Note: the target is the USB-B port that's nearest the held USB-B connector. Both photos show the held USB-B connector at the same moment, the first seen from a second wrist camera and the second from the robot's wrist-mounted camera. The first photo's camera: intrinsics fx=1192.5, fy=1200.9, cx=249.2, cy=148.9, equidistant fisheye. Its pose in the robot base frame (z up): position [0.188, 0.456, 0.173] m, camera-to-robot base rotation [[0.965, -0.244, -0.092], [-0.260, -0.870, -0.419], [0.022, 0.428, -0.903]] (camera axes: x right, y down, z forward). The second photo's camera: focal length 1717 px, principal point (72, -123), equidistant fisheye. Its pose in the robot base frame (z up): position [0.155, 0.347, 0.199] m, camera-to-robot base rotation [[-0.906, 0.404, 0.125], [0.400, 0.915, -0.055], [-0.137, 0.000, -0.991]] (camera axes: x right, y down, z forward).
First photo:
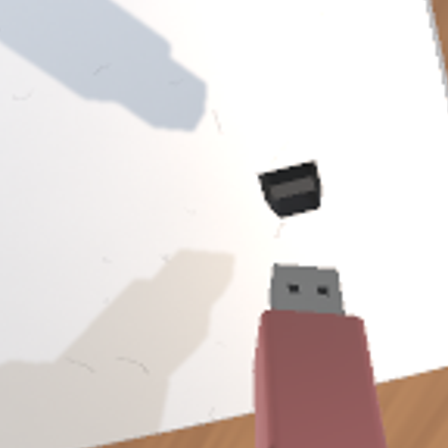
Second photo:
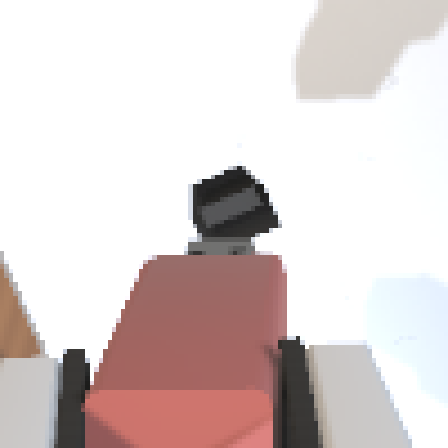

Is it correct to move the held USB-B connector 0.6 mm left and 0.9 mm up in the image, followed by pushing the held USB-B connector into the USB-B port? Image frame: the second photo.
No. Turn the held USB-B connector 21° counterclockwise, as seen from its back end. Then make that move, and push it straight in.
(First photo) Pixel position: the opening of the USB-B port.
(292, 190)
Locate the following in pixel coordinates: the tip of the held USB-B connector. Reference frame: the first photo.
(301, 290)
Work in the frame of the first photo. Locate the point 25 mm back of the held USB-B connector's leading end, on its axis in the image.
(315, 414)
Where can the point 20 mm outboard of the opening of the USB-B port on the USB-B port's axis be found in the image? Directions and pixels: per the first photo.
(301, 261)
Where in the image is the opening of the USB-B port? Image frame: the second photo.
(230, 208)
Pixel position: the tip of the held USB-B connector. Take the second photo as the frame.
(221, 278)
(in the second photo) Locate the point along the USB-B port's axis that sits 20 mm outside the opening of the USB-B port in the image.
(220, 248)
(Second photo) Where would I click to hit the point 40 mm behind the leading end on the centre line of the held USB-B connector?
(190, 412)
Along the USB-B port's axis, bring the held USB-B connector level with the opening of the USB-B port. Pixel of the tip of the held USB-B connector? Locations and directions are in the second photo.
(235, 216)
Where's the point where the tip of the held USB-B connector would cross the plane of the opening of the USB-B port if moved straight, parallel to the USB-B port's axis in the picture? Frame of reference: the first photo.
(289, 184)
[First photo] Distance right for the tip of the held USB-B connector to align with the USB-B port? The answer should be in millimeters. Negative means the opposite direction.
0.3
